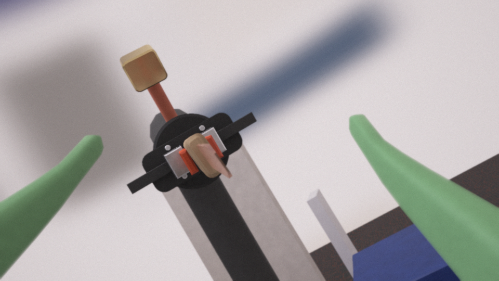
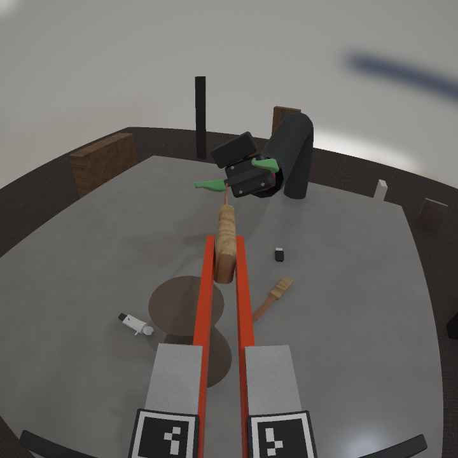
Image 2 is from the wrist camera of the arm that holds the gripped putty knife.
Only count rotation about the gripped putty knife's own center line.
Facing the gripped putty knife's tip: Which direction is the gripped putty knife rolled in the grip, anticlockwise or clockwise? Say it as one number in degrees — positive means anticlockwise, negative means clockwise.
5.8

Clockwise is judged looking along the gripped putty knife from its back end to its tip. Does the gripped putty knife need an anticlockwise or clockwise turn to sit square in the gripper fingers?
anticlockwise

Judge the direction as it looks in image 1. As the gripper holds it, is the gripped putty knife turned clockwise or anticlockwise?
anticlockwise
